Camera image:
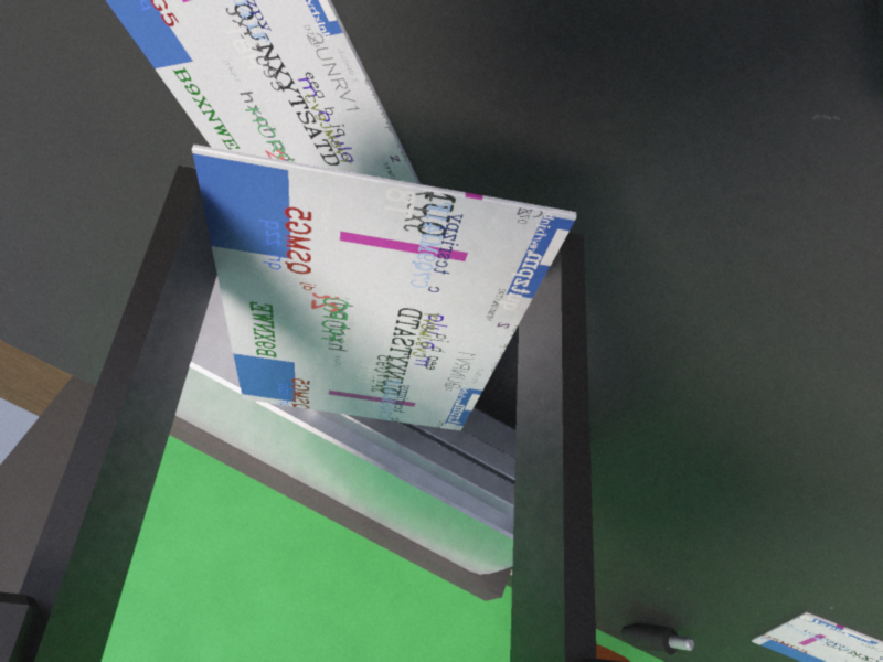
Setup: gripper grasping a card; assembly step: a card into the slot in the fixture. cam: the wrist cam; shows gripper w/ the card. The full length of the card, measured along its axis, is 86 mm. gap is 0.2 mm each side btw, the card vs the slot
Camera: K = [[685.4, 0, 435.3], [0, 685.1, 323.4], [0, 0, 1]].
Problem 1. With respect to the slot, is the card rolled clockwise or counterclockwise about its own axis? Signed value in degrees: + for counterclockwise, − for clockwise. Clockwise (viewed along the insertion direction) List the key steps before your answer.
Across its tip, its midline runs from [248, 399] to [455, 428]
Matched to the slot, that would run from [260, 370] to [447, 458]
So it's rolled about 18° counterclockwise
Answer: 18

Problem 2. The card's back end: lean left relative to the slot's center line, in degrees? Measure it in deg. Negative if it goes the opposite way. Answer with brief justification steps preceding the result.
Tip at [353, 414]
50 mm back along its center line: [369, 311]
If it were straight, that would be at [406, 330]
The difference has a component of 37.4 px left
At about 5.33 px/mm, that's 37.4 / 5.33 = 7.0 mm
Its back end leans asin(7.0 / 50) = 8° that way, so its tip points right
Answer: 8

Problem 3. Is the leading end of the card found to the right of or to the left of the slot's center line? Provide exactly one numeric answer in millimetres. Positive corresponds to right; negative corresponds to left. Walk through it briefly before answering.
Tip at [353, 414], slot at [430, 436]
Gap along the axis ≈ 14.7 mm
Pushed straight in, it lands at [342, 431]
Its miss has a component of 87.9 px left
Scale that way ≈ 3.62 px/mm
Offset = 87.9 / 3.62 = 24.3 mm
Answer: -24.3

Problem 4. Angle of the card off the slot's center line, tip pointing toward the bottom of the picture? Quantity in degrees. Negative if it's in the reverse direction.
4
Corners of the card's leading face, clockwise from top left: [248, 397], [455, 426], [455, 430], [248, 400]
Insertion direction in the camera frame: [-0.30, 0.42, 0.86]
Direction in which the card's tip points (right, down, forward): [-0.16, 0.49, 0.86]
